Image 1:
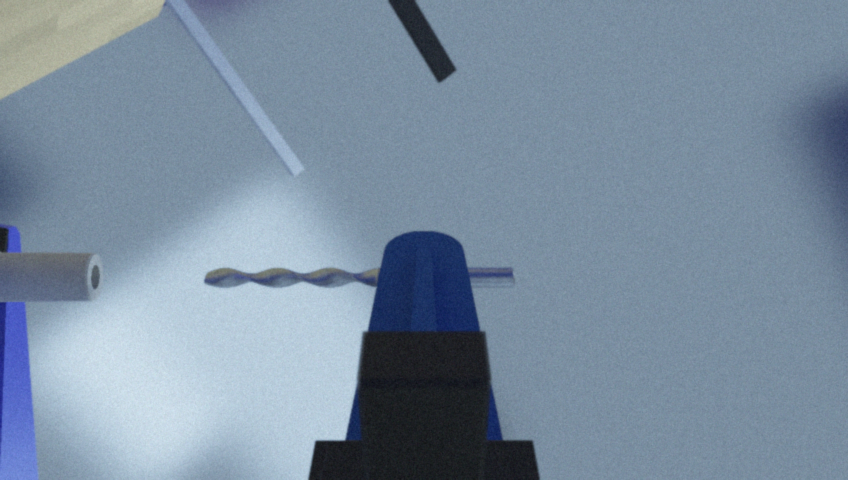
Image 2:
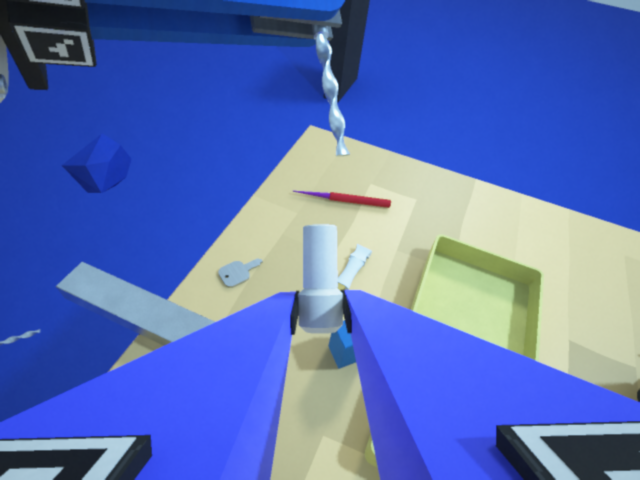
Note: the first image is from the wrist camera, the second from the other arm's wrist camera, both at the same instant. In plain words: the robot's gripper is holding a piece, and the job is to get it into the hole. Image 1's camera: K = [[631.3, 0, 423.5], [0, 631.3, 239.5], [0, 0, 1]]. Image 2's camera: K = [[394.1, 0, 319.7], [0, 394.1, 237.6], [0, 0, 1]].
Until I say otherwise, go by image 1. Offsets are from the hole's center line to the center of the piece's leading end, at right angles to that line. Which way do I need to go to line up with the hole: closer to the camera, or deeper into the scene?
Closer to the camera.
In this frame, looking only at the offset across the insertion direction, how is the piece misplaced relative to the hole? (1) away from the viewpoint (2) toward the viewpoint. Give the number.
1
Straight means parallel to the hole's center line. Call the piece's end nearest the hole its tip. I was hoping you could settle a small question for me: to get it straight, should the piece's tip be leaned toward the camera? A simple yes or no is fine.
Yes
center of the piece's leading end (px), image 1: (207, 277)
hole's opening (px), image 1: (95, 277)
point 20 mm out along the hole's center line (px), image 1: (193, 277)
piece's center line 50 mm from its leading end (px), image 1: (424, 277)
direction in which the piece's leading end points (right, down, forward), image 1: [-1.00, 0.00, 0.00]
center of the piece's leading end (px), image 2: (343, 155)
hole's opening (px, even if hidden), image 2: (319, 226)
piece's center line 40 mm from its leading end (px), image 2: (320, 34)
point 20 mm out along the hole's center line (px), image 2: (319, 161)
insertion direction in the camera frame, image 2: [0.01, 1.00, -0.07]
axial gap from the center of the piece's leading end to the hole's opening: 21.6 mm
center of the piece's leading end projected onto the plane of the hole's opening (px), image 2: (343, 225)
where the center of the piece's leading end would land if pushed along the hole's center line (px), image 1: (107, 277)
